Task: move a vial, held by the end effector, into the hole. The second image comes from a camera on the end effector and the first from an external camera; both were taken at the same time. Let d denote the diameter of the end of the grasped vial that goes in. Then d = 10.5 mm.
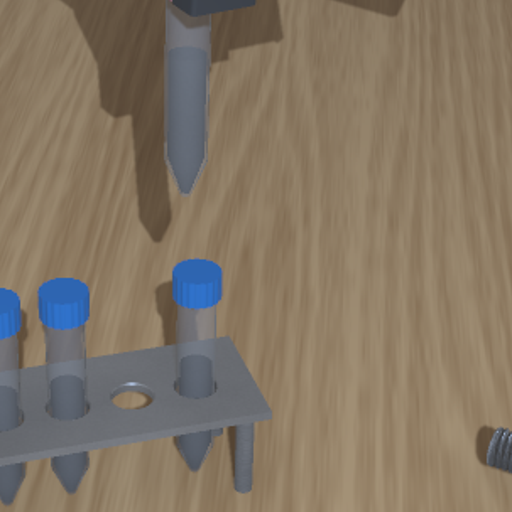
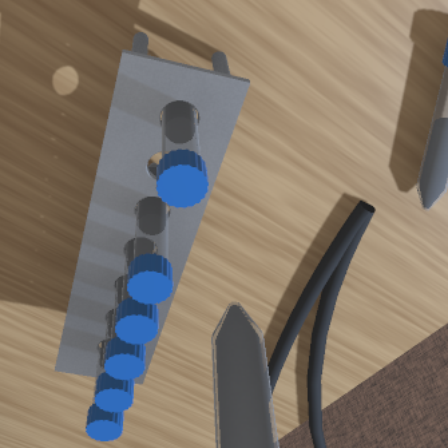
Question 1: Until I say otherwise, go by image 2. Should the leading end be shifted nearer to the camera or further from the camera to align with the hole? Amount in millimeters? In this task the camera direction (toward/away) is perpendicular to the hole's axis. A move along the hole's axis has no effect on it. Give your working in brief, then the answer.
Image 2: leading end at (234, 305), hole at (165, 167)
Image 1: leading end at (185, 194), hole at (132, 396)
Let g be the gap along the axis, d the offset away from image 2's camera, and s the offset to the right in image 2
s ≈ 15.5 mm
In image 2 it looks 29.6 mm out along the axis: 0.53 g + 0.85 d - 0.07 s = 29.6
In image 1 it looks 48.8 mm out along the axis: 0.81 g - 0.32 d - 0.49 s = 48.8
Solving: g = 67.3 mm, d = -5.9 mm
=> further, 5.9 mm
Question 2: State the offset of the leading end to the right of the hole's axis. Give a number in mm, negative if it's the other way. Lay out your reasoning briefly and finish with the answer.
Leading end at (234, 305), hole at (165, 167)
Gap along the axis ≈ 67.5 mm
Pushed straight in, it lands at (213, 148)
Its miss has a component of 49.2 px to the right
Scale that way ≈ 3.18 px/mm
Offset = 49.2 / 3.18 = 15.5 mm
=> 15.5
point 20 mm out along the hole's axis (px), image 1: (131, 334)
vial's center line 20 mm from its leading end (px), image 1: (186, 118)
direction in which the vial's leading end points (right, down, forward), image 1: [-0.03, 0.86, 0.51]
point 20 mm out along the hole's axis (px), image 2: (165, 204)
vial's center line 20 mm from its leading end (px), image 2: (241, 382)
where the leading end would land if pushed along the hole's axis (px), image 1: (183, 416)
